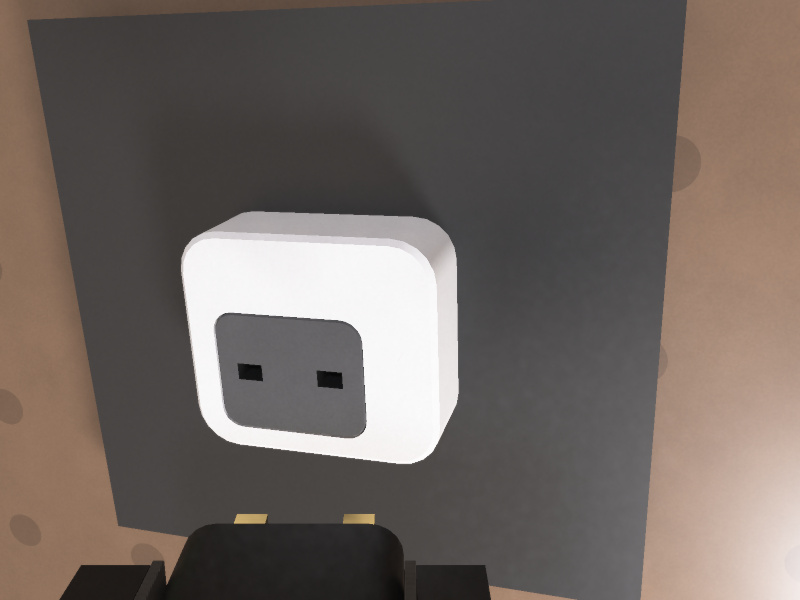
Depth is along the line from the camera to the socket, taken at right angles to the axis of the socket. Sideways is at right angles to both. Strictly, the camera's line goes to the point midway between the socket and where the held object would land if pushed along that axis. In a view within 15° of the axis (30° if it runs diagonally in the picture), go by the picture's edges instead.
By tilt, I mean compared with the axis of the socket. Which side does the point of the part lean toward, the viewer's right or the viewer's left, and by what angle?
The viewer's left, 11°
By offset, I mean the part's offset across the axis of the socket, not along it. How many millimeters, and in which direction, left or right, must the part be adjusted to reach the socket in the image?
23.9 mm, left
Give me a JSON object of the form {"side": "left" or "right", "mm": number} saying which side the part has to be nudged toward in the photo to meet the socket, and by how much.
{"side": "left", "mm": 23.9}
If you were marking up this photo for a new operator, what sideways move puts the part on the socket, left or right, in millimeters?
Left, 23.9 mm
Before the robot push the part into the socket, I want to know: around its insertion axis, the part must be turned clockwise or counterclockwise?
Counterclockwise
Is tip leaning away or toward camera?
away
